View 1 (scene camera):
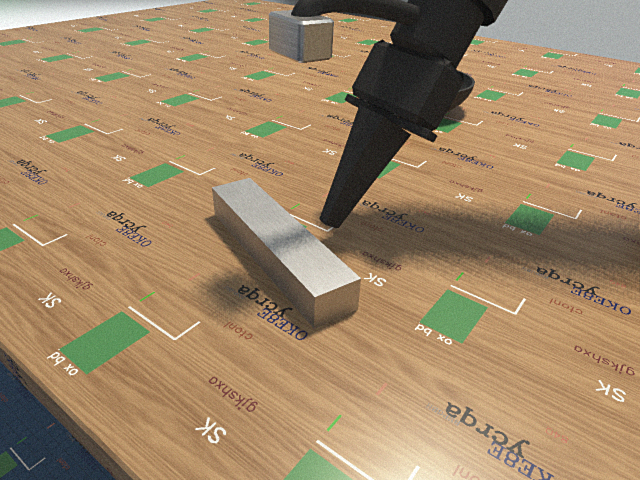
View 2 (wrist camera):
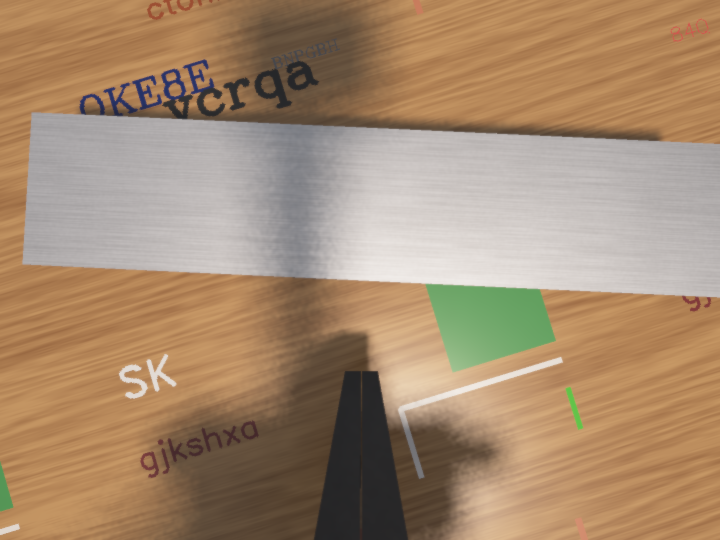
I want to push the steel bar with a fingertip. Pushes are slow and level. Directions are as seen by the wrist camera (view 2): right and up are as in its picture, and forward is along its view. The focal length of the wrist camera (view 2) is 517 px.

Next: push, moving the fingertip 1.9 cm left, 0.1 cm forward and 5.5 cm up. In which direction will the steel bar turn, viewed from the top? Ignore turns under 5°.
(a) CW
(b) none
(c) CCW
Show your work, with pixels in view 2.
The push goes from (361, 391) to (288, 180).
In view 2, it goes mostly up.
The center of mass is at (375, 212).
The push's line passes left of the center of mass.
Pushing up, left of the center of mass, turns it clockwise.
Answer: a
